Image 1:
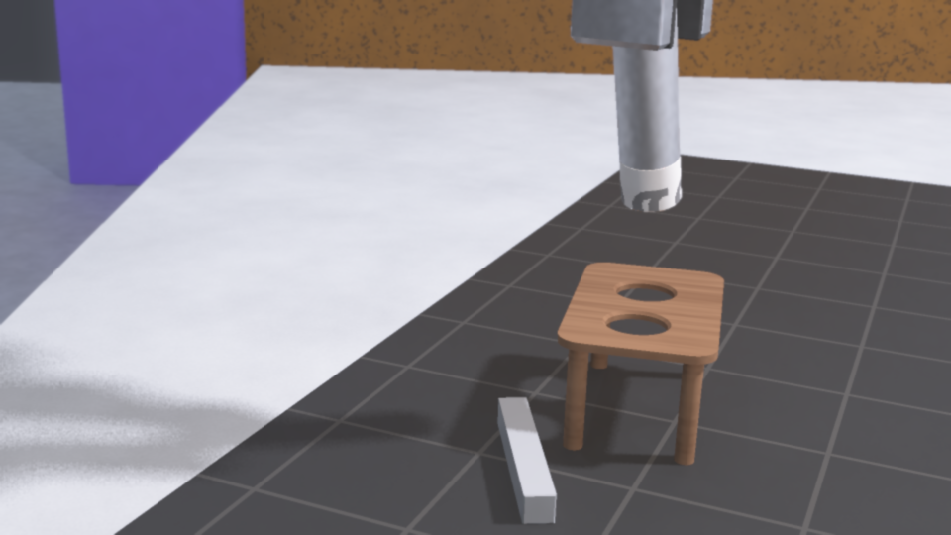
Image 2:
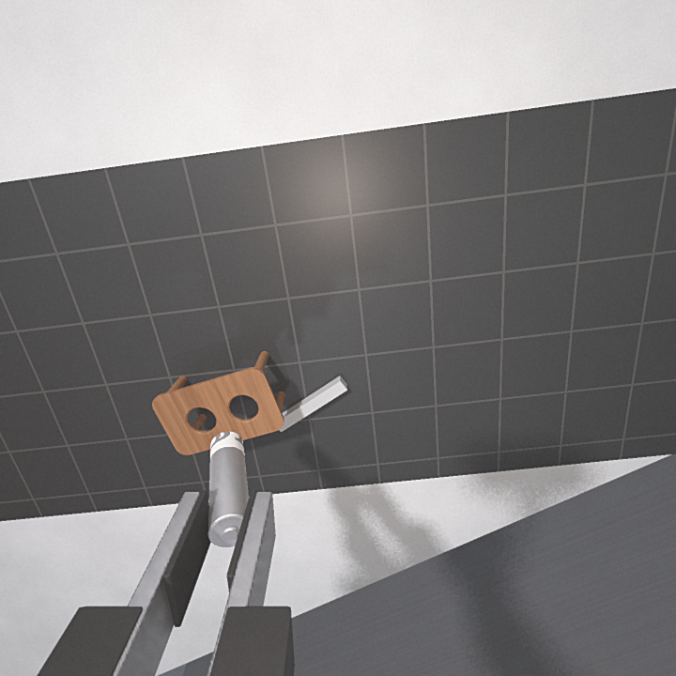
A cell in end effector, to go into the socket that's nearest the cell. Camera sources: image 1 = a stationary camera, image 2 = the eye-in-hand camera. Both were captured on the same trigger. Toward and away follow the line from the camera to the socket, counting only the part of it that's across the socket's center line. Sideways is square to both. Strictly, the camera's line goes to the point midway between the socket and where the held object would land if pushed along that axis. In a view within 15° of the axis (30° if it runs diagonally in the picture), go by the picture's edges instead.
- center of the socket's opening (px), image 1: (636, 322)
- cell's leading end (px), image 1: (651, 198)
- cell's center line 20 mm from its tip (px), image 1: (648, 123)
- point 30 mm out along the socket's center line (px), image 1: (645, 207)
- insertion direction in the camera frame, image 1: [-0.03, 0.95, 0.32]
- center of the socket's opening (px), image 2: (243, 409)
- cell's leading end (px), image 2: (227, 444)
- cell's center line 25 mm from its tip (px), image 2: (228, 482)
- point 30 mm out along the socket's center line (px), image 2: (228, 443)
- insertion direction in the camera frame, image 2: [0.00, -0.36, 0.93]
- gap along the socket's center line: 32.5 mm
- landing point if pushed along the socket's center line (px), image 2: (243, 407)
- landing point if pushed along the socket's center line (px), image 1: (640, 323)
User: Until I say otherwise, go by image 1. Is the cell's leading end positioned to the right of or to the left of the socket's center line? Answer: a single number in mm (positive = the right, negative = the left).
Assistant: 1.1
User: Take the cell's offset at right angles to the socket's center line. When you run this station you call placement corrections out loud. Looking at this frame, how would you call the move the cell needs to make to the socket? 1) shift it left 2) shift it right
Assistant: 1
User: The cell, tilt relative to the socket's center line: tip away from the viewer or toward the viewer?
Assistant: away
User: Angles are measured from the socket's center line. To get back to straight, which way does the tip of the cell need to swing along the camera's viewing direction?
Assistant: Toward the camera
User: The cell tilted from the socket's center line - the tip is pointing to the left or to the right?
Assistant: right
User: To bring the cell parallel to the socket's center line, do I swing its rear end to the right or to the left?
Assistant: right
